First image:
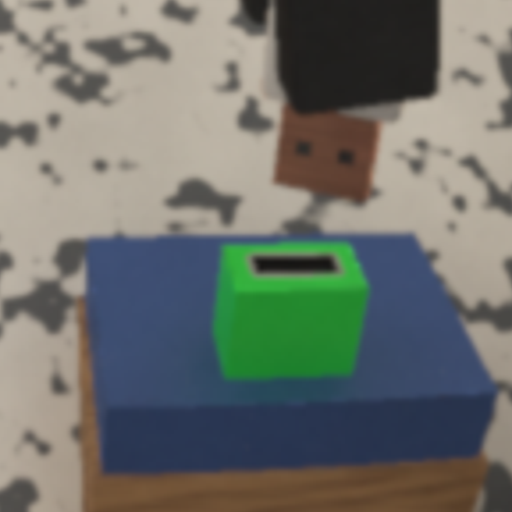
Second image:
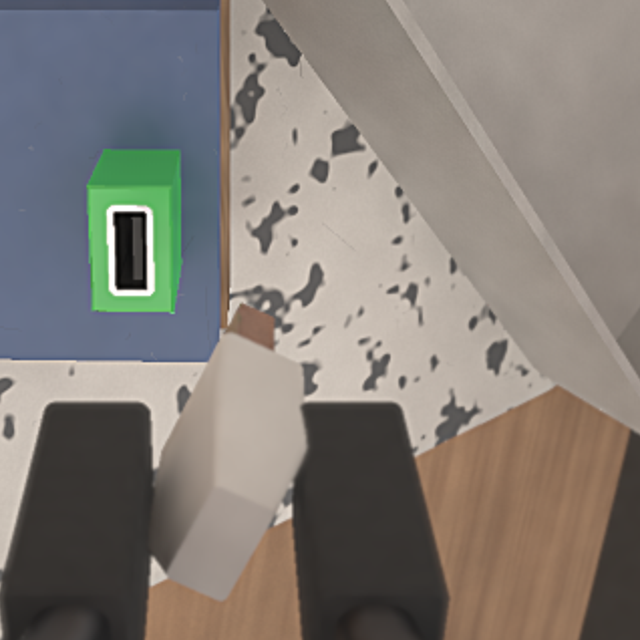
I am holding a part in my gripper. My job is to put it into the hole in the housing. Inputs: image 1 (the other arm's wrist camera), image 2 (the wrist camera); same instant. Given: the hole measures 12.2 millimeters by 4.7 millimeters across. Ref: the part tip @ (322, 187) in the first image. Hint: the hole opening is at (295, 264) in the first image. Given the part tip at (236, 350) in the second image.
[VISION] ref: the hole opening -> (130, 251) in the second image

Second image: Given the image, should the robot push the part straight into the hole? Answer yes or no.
No. Twist the part 25 deg counterclockwise, as seen from its rear end. Shift the part 15.4 mm left. Then guide it straight in.
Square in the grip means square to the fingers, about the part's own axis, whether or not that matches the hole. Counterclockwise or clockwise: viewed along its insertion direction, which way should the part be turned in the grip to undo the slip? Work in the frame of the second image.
It should be turned counterclockwise in the grip.
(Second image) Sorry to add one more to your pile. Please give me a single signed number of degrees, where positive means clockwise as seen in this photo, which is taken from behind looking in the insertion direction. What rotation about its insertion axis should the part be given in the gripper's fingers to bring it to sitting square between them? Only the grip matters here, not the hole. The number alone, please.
-25
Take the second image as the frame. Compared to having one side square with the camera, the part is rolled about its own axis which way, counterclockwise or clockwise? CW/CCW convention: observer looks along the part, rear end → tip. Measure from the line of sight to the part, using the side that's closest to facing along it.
clockwise
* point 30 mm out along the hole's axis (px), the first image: (320, 73)
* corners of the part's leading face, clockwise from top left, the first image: (279, 169), (371, 189), (366, 205), (271, 184)
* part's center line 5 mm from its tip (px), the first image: (327, 150)
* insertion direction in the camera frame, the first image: [0.00, 0.89, 0.45]
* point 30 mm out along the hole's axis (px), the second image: (96, 370)
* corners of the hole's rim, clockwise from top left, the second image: (112, 210), (146, 211), (148, 291), (115, 290)
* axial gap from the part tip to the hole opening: 21.3 mm
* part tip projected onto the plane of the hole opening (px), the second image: (238, 268)
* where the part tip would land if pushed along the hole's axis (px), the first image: (300, 327)
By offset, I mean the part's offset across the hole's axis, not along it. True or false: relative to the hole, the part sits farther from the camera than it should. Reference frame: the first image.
False
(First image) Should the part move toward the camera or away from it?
away
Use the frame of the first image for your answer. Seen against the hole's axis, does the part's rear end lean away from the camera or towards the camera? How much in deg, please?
2 deg away
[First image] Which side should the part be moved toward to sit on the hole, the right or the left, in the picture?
left
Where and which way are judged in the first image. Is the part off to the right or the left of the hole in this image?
The right
